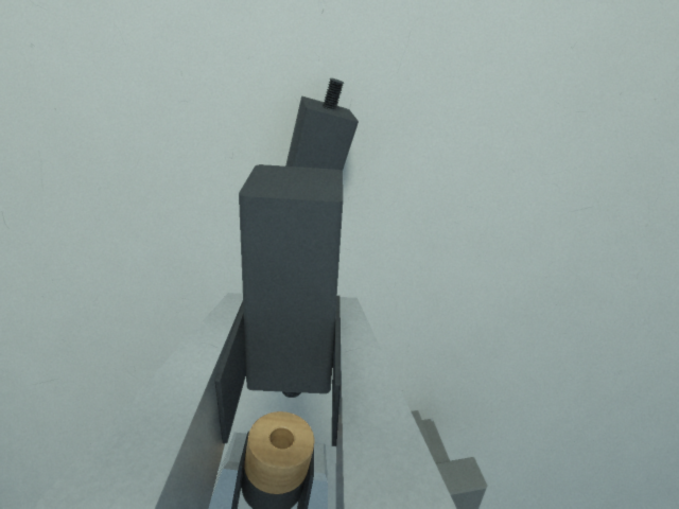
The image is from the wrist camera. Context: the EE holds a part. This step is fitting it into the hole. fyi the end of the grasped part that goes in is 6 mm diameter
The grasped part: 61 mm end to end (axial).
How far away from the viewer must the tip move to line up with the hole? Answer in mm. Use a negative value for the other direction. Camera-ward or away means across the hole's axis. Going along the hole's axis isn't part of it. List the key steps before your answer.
Tip at (292, 390), hole at (282, 437)
Gap along the axis ≈ 18.3 mm
Pushed straight in, it lands at (282, 434)
Its miss has a component of 2.7 px away from the viewer
Scale that way ≈ 2.85 px/mm
Offset = 2.7 / 2.85 = 0.9 mm
Final answer: -0.9
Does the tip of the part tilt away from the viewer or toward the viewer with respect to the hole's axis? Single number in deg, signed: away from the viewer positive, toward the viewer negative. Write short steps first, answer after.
If it were straight, the part would be seen about 45° from end-on
It's seen about 42° from end-on
Its tail end leans 45 - 42 = 3° toward the viewer, so its tip points away from the viewer
Final answer: 3
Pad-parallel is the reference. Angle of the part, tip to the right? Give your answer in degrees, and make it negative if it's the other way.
-1
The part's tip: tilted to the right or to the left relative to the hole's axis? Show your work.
Tip at (292, 390)
50 mm back along its center line: (294, 229)
If it were straight, that would be at (325, 229)
The difference has a component of 29.7 px to the left
At about 4.48 px/mm, that's 29.7 / 4.48 = 6.6 mm
Its tail end leans asin(6.6 / 50) = 8° that way, so its tip points to the right
Final answer: Right
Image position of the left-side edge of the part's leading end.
(281, 389)
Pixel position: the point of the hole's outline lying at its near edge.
(280, 447)
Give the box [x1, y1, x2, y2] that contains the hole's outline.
[269, 427, 294, 447]
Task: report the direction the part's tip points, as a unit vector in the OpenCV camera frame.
[-0.07, 0.87, 0.49]
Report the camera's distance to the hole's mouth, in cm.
13.5 cm
